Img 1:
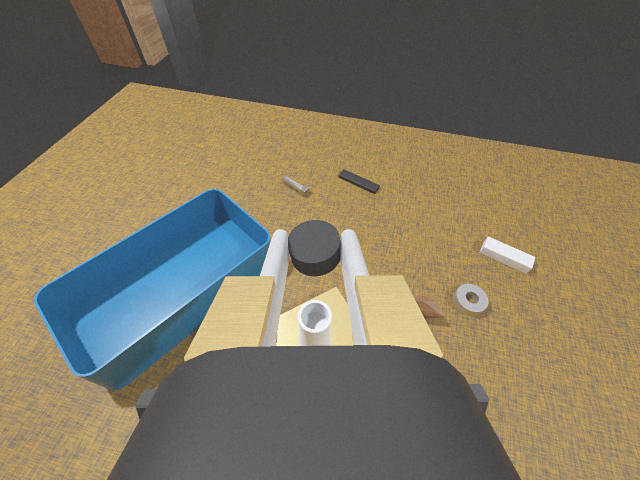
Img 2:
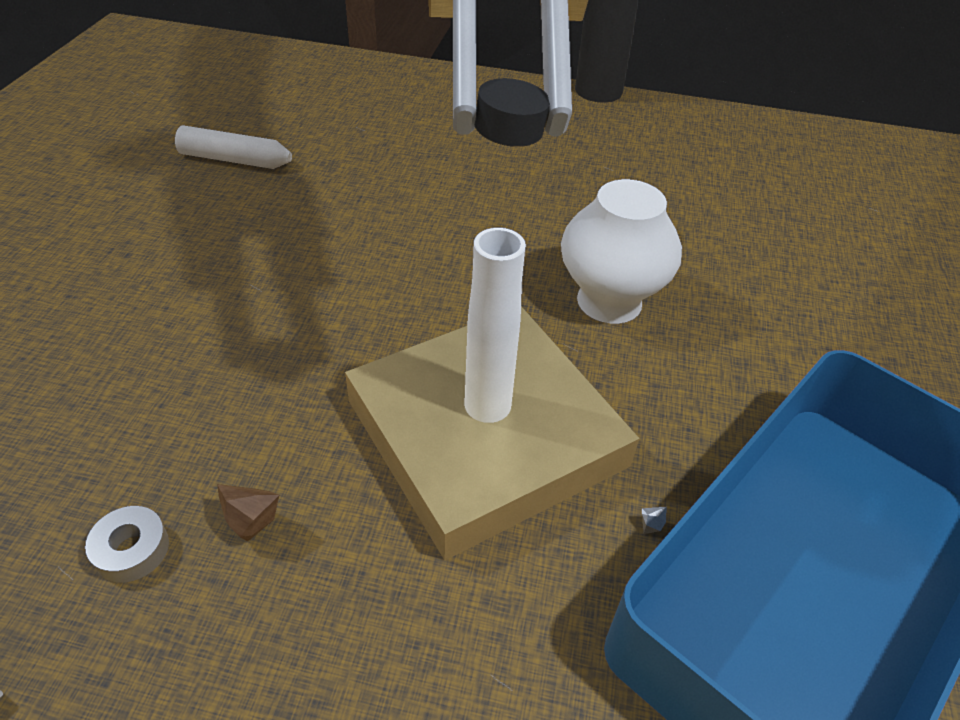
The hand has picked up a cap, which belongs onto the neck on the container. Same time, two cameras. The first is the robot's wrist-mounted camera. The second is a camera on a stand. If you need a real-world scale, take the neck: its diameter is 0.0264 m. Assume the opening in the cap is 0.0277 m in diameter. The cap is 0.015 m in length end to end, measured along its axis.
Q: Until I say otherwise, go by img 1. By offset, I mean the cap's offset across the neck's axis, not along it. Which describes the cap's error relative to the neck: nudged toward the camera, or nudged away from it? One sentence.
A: It's nudged away from the camera.
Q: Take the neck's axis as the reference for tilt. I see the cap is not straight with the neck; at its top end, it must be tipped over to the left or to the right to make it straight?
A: It must be tipped to the right.
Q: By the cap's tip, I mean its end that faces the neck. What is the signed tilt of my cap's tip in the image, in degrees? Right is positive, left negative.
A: 6°
